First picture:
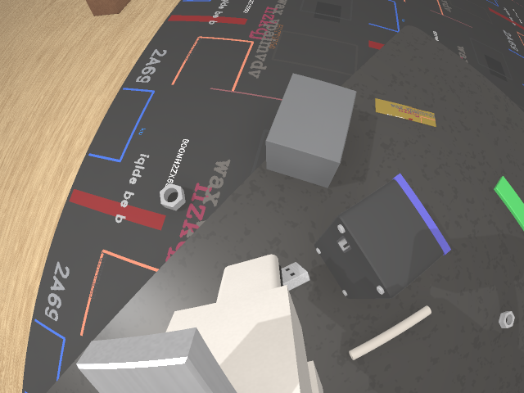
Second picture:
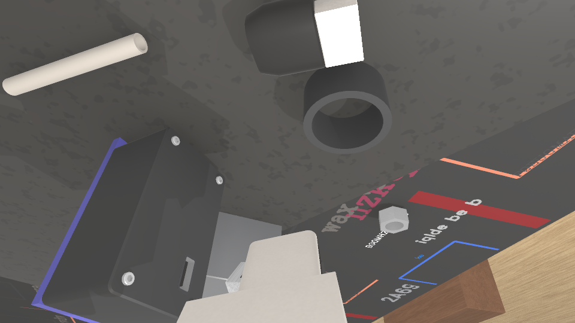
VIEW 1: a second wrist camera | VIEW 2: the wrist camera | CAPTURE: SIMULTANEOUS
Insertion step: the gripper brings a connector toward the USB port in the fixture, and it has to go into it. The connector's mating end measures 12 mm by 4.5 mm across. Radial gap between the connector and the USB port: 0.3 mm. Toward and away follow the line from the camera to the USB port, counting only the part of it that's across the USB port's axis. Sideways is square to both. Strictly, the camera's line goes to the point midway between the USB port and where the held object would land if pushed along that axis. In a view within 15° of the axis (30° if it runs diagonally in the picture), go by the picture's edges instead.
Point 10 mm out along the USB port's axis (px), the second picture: (207, 270)
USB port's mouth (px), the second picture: (187, 273)
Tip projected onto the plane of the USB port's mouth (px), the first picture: (346, 242)
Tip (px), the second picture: (234, 276)
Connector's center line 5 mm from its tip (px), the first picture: (292, 275)
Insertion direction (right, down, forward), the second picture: [-0.89, 0.27, 0.37]
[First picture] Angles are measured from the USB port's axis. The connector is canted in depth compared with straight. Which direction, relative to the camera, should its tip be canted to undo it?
Toward the camera
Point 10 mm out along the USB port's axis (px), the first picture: (326, 256)
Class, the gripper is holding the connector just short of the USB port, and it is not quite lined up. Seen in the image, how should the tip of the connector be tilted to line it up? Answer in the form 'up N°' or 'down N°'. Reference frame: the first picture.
up 5°
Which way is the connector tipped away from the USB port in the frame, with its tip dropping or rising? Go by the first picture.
dropping
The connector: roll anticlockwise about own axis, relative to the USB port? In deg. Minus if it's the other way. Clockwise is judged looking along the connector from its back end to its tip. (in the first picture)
-34
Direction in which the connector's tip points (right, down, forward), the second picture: [-0.92, 0.12, 0.38]
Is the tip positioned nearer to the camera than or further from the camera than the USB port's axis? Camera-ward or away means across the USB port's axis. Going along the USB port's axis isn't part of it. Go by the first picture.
Nearer
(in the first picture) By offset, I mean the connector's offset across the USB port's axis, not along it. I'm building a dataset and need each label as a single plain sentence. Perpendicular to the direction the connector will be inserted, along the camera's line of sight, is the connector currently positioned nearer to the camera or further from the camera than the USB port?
It is positioned nearer to the camera.
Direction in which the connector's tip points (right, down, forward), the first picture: [0.90, -0.37, 0.24]
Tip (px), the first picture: (302, 270)
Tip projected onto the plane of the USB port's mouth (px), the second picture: (184, 285)
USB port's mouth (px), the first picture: (343, 244)
